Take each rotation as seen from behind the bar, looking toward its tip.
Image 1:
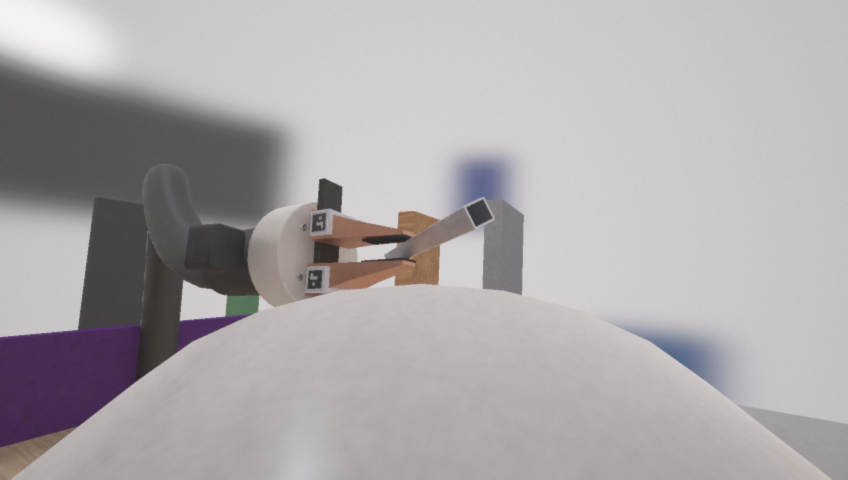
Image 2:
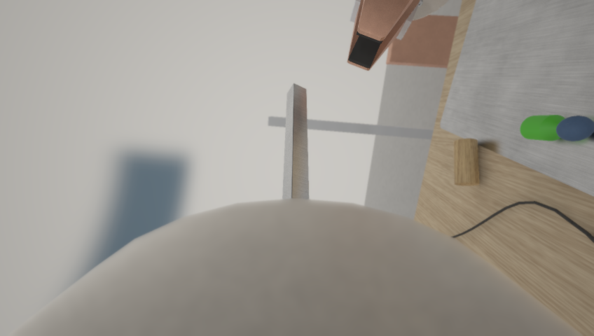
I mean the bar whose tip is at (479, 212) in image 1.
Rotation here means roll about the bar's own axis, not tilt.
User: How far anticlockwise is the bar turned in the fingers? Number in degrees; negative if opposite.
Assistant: -28.8
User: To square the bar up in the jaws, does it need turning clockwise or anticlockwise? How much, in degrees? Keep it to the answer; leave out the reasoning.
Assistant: anticlockwise, 28.8°
